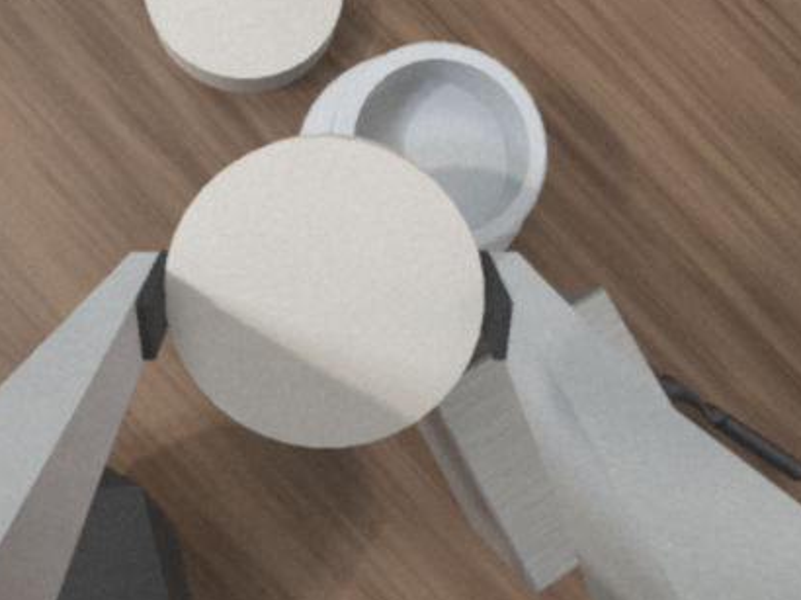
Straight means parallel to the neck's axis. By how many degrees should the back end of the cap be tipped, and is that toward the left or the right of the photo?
8.9°, toward the right.
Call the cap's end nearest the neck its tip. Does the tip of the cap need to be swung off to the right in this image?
No.
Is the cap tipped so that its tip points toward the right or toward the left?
Its tip points toward the right.
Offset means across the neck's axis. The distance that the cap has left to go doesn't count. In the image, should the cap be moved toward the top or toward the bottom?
Top
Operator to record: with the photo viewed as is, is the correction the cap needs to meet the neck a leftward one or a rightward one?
Rightward
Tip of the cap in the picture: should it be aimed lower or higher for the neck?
lower
